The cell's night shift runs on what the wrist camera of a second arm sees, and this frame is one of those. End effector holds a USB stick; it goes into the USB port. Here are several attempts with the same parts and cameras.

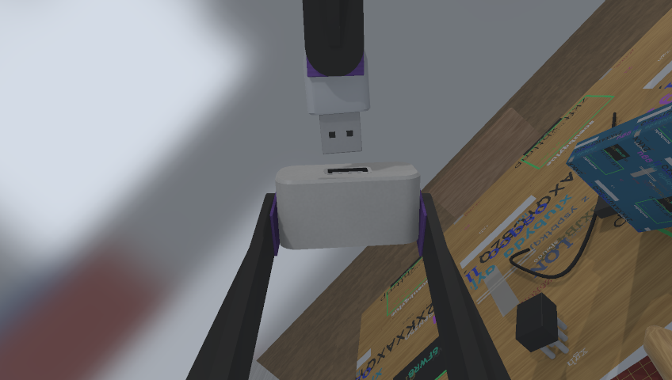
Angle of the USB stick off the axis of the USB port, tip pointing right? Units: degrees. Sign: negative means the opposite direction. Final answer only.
3
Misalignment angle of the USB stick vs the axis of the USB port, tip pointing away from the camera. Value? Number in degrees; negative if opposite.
-2
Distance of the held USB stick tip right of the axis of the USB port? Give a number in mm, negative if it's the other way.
-1.5
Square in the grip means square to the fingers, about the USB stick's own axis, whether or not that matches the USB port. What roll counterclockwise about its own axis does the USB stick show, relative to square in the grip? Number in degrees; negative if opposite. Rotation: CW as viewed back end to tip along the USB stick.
1
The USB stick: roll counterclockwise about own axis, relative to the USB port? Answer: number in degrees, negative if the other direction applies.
-3

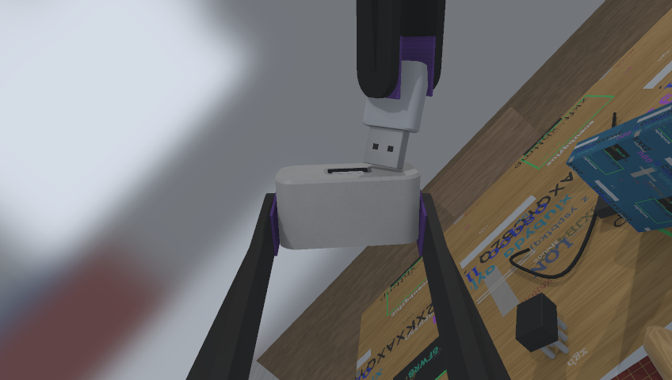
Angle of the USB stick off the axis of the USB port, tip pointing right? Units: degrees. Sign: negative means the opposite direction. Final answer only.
-11
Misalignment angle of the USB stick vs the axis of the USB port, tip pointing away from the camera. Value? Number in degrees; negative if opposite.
-14
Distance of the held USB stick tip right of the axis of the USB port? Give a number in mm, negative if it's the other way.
11.1
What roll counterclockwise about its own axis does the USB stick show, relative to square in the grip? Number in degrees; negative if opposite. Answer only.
22
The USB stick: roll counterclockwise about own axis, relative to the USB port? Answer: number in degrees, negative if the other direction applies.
-38

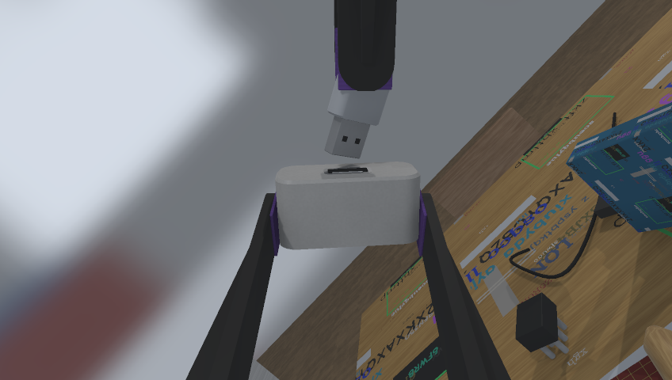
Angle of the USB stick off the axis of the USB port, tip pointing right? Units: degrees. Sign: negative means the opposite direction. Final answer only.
-18
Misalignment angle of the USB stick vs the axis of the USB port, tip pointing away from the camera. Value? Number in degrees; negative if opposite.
-3
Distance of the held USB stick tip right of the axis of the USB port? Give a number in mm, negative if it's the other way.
-1.6
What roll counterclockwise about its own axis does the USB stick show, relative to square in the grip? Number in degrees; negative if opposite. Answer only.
31
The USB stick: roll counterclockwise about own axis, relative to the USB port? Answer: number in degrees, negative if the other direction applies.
32

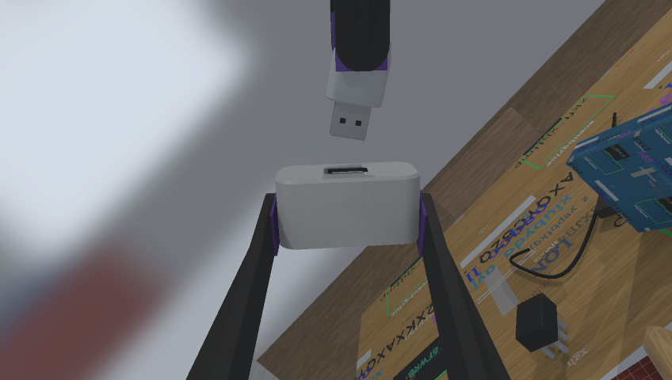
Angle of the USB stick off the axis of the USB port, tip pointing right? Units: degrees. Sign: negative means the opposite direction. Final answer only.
-12
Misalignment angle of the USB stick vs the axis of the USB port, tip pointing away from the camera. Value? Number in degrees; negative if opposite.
7
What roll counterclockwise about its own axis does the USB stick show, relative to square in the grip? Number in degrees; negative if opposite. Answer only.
-2
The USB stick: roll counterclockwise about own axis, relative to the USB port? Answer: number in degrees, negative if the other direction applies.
0

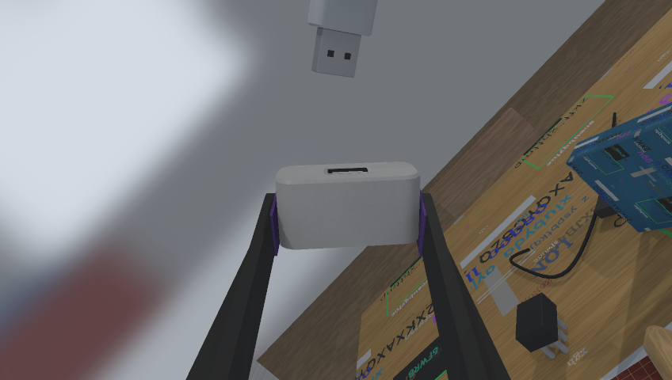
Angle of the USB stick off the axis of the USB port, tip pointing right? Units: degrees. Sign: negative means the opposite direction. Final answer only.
-11
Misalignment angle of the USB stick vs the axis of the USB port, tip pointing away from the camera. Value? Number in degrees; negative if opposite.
2
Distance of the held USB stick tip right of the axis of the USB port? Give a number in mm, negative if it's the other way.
-3.7
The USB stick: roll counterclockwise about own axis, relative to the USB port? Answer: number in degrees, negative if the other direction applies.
21

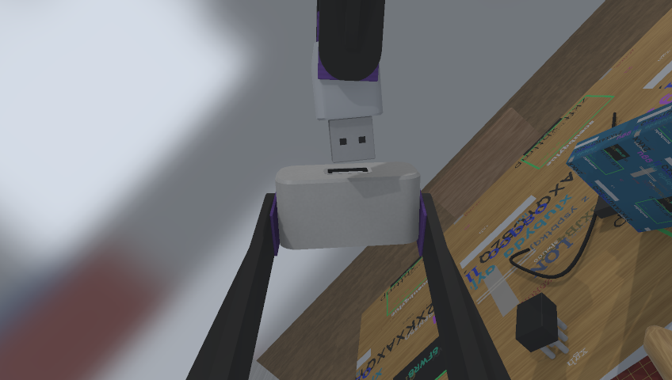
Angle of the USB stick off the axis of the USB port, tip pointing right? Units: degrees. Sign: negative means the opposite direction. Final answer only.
4
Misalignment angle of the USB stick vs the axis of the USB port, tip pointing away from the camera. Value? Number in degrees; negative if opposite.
-8
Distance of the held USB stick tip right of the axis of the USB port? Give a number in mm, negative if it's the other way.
1.8
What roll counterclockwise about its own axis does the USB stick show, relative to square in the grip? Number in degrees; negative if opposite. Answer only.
0
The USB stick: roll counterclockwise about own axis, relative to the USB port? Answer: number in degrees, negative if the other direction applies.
2

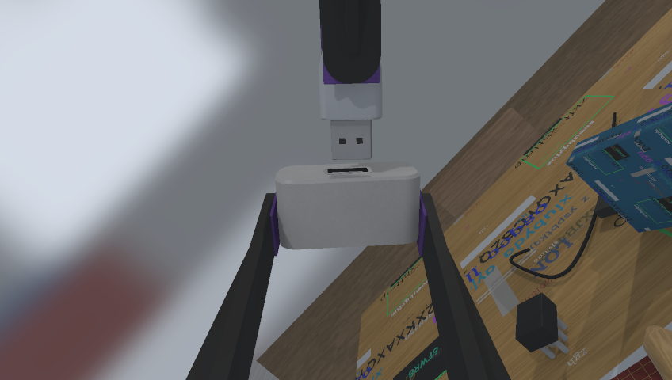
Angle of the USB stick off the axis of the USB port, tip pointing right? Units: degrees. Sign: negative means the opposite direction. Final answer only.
0
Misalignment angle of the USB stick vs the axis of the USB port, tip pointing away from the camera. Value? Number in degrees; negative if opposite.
-6
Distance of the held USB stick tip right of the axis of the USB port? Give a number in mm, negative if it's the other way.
1.6
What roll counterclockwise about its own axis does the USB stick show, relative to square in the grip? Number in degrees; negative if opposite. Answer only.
-14
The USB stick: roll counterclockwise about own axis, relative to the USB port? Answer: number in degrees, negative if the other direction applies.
-14

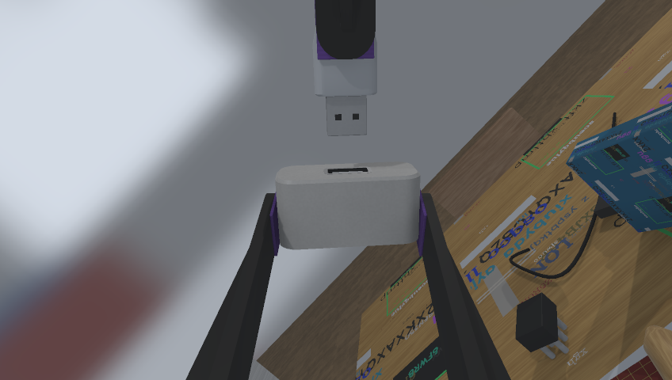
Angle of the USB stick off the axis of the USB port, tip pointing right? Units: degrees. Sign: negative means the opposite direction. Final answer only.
0
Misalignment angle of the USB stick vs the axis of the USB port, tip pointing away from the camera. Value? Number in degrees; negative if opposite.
0
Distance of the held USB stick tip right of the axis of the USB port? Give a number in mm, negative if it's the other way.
0.0
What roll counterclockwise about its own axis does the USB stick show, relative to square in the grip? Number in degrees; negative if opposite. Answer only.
0
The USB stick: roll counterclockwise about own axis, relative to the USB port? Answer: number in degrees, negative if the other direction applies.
0
